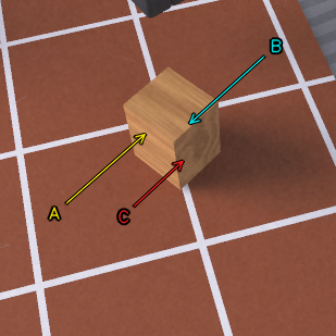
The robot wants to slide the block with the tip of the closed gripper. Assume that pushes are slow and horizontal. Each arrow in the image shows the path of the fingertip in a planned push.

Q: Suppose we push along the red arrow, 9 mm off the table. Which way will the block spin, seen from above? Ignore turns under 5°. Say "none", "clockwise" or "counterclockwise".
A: counterclockwise
